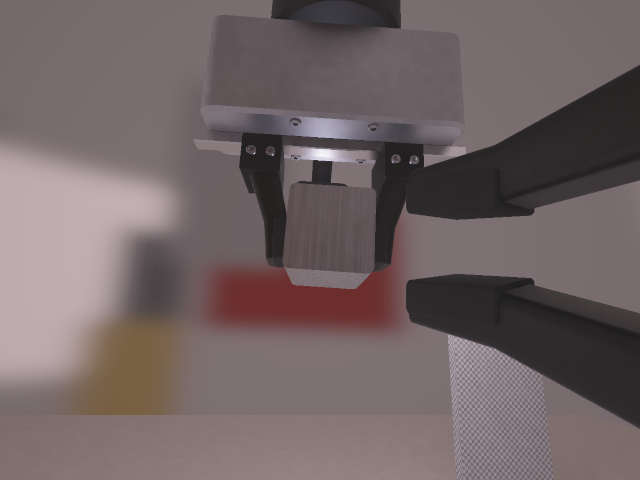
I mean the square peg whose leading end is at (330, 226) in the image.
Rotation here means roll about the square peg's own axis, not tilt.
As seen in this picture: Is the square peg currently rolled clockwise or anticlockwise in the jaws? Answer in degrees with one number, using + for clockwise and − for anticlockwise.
2
